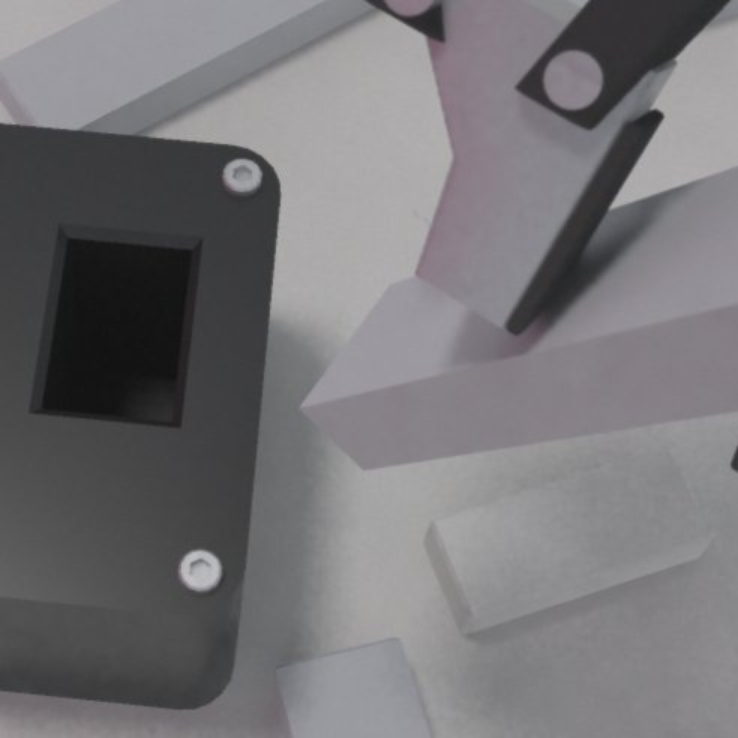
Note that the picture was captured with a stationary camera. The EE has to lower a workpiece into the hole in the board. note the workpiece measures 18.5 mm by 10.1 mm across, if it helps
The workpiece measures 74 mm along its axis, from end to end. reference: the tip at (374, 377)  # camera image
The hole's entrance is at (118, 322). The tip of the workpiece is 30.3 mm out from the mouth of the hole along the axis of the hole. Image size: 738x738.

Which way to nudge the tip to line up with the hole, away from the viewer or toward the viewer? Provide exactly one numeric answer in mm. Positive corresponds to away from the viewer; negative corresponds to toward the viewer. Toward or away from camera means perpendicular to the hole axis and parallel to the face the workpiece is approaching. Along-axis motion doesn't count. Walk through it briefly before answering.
Tip at (374, 377), hole at (118, 322)
Gap along the axis ≈ 30.3 mm
Pushed straight in, it lands at (349, 478)
Its miss has a component of 138.3 px toward the viewer
Scale that way ≈ 7.17 px/mm
Offset = 138.3 / 7.17 = 19.3 mm
=> 19.3
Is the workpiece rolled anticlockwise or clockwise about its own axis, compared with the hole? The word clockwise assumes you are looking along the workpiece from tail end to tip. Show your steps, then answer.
Across its tip, its midline runs from (346, 349) to (402, 404)
Matched to the hole, that would run from (339, 367) to (408, 386)
So it's rolled about 29° clockwise
=> clockwise
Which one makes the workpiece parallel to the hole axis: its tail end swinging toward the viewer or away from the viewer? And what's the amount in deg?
away, 14°
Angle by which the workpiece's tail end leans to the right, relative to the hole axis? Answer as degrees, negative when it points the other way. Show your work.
Tip at (374, 377)
50 mm back along its center line: (684, 298)
If it were straight, that would be at (436, 125)
The difference has a component of 261.2 px to the right
At about 12.13 px/mm, that's 261.2 / 12.13 = 21.5 mm
Its tail end leans asin(21.5 / 50) = 25° that way, so its tip points to the left
=> 25
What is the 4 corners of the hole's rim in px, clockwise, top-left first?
(67, 232), (192, 244), (171, 417), (40, 404)
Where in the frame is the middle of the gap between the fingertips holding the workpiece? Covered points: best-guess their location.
(633, 382)
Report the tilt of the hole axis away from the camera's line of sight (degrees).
26°
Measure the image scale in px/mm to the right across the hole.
7.7
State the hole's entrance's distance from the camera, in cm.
22.4 cm
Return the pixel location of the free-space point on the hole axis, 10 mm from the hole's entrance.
(115, 287)
